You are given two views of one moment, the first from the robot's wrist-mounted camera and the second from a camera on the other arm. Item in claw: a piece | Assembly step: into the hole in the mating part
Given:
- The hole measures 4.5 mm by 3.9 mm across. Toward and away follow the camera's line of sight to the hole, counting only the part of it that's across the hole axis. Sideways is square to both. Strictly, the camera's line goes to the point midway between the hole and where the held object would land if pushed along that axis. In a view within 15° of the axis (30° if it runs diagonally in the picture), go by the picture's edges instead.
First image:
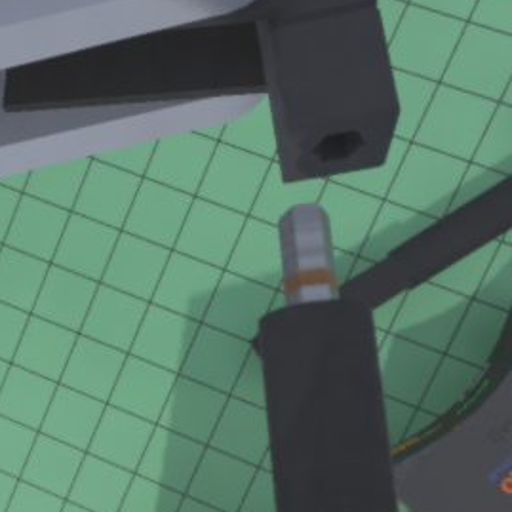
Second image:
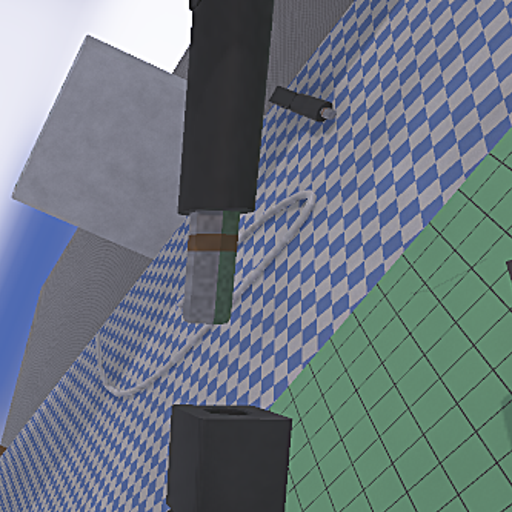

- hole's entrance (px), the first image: (338, 147)
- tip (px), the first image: (302, 213)
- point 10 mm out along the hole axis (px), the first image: (356, 247)
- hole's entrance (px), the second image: (228, 411)
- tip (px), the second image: (205, 322)
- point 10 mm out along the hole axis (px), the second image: (235, 305)
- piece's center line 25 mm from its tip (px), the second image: (231, 10)
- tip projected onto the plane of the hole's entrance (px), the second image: (199, 418)
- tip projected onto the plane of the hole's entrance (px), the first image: (288, 126)
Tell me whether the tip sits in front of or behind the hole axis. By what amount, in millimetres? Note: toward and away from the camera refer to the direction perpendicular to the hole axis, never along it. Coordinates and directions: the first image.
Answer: in front, 5.2 mm
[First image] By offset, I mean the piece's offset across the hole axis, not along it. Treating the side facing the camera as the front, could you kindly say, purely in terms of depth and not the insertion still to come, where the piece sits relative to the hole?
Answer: In front of it
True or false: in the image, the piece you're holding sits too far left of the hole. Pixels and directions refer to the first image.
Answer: True
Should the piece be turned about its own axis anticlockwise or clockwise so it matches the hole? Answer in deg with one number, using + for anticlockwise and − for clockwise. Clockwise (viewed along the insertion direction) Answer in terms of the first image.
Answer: 2
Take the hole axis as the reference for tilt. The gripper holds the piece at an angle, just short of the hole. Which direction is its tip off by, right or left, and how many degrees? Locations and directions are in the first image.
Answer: Right, 3 degrees
